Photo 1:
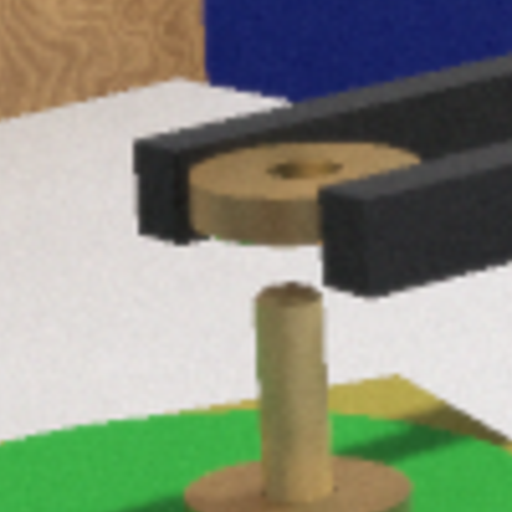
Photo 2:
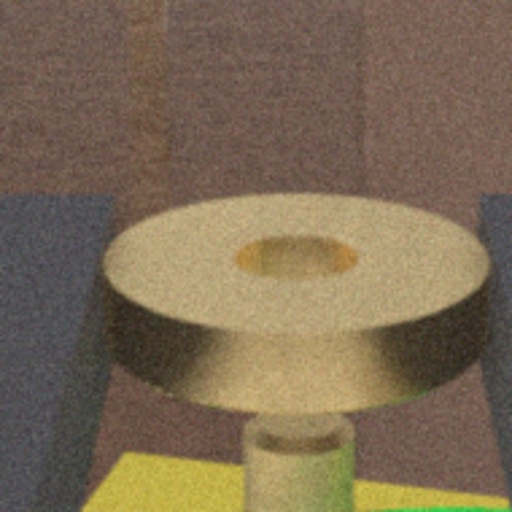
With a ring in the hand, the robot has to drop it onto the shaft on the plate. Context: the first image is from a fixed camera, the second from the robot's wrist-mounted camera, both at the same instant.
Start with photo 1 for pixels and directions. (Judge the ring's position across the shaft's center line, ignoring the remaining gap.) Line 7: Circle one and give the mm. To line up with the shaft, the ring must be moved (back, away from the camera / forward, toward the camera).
Forward, toward the camera, 2.0 mm
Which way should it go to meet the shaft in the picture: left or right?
Left
